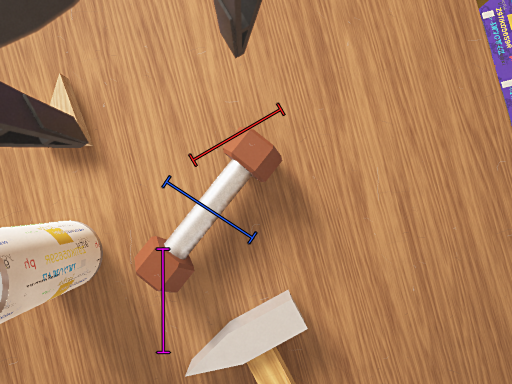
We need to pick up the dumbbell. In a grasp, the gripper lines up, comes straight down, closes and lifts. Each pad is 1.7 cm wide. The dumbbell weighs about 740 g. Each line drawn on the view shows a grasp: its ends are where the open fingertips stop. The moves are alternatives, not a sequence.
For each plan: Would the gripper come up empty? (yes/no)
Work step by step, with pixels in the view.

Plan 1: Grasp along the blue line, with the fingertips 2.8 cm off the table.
Open fingertips: (166, 181) and (252, 237)
Way in: clear.
The fingers overlap it by 0.6 cm from their tips.
They meet a corner or a slope.
That's too steep for friction to hold.
Answer: yes

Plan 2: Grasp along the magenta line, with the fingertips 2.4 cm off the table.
Open fingertips: (162, 249) and (163, 352)
Way in: a finger hits the dumbbell at (152, 251).
Answer: yes
